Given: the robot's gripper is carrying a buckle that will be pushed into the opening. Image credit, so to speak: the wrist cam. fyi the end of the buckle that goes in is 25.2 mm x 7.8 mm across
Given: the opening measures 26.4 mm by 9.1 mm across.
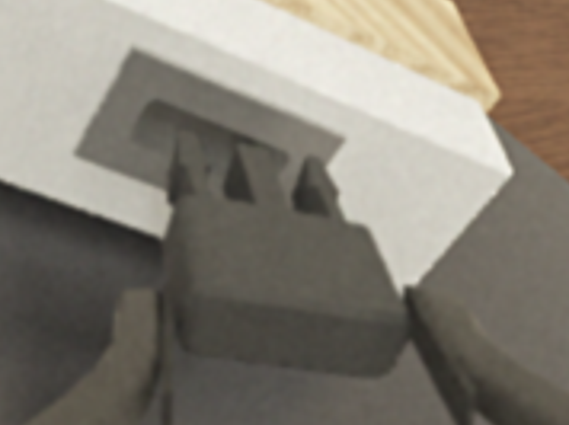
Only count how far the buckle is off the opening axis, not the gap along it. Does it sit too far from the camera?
No.
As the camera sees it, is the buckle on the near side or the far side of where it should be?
the near side
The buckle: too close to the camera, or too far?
Too close
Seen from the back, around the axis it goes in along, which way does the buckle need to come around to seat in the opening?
Clockwise
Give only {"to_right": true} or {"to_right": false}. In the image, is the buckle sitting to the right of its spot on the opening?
{"to_right": true}
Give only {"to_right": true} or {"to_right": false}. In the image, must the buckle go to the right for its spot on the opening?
{"to_right": false}
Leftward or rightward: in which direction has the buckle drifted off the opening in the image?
Rightward
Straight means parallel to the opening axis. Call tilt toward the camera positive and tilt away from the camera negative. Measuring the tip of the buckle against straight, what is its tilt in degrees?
-5.4°
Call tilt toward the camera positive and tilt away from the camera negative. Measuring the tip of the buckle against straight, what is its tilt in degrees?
-5.4°
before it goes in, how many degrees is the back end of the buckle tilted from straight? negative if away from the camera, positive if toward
+5.4°
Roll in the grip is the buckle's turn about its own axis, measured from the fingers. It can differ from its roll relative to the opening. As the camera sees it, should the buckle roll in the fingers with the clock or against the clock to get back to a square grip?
against the clock
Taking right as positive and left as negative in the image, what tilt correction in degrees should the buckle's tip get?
3.1°
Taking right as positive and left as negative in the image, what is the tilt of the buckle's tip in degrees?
-3.1°
